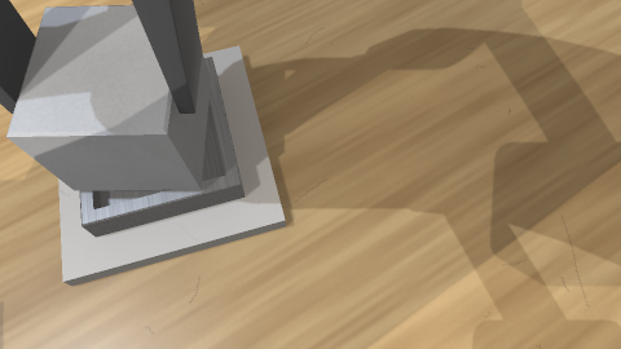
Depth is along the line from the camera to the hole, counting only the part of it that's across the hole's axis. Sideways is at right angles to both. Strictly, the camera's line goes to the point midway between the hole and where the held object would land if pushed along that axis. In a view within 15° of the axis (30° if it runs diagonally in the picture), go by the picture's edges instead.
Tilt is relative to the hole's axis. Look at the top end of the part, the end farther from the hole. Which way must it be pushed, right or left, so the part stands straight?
Right

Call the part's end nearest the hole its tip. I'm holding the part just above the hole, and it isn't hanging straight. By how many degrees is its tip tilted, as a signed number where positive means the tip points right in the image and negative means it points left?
2°

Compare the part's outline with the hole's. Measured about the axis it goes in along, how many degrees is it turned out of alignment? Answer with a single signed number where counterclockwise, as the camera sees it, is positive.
-15 degrees

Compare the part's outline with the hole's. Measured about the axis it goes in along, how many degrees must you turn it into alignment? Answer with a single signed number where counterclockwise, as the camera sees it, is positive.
+15 degrees

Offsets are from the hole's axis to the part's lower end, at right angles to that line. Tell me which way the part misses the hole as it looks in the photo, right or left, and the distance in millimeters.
Left, 1.1 millimeters

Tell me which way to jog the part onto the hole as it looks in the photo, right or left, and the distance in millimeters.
Right, 1.1 millimeters

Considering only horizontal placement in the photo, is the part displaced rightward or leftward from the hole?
It's displaced leftward.
